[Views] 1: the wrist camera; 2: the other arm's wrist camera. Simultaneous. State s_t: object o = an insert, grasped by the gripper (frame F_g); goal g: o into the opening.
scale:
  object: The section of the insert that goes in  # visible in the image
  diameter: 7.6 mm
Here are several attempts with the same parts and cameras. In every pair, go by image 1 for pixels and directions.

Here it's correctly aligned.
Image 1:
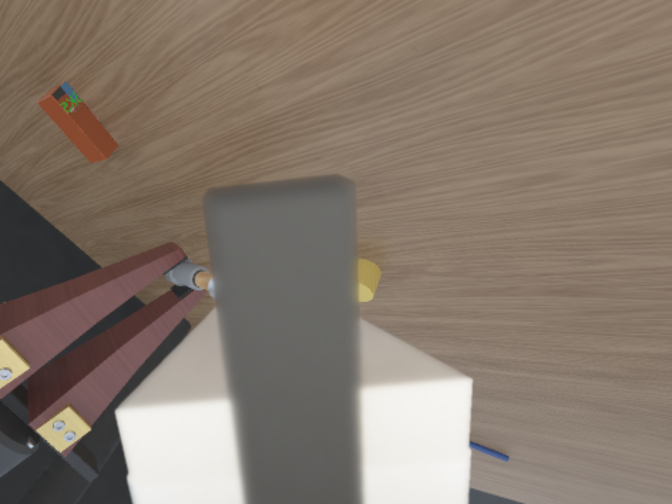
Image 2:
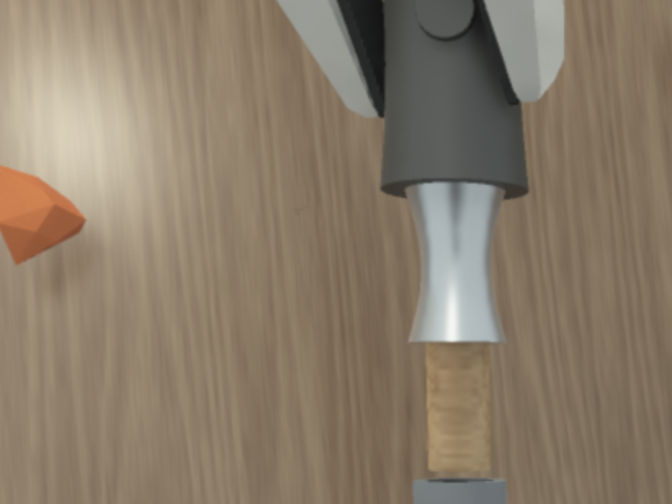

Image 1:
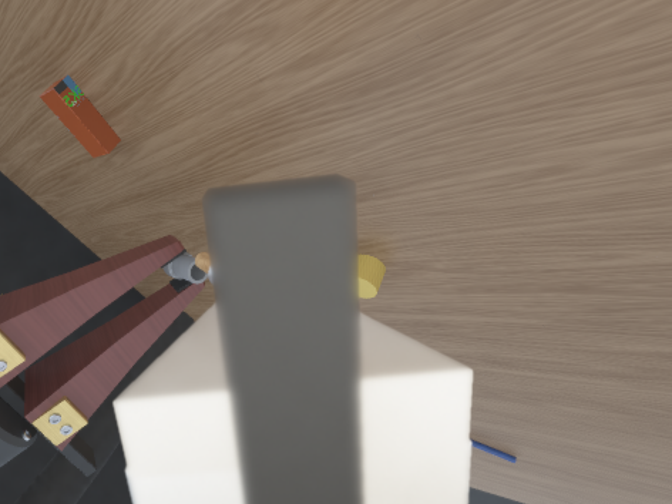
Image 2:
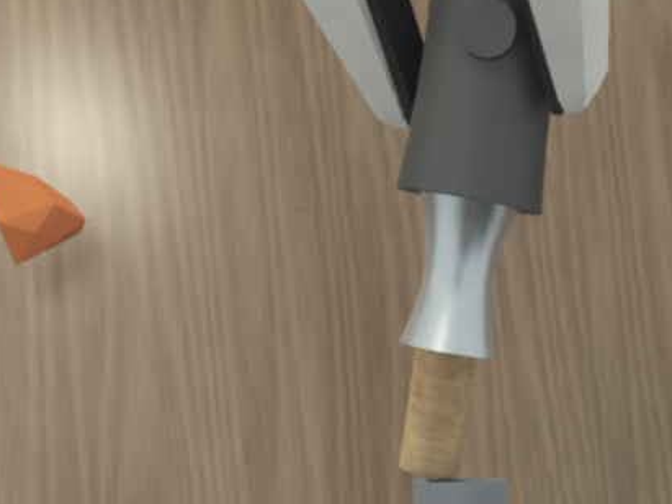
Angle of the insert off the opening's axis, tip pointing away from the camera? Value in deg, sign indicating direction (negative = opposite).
-6
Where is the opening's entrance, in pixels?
[198, 271]
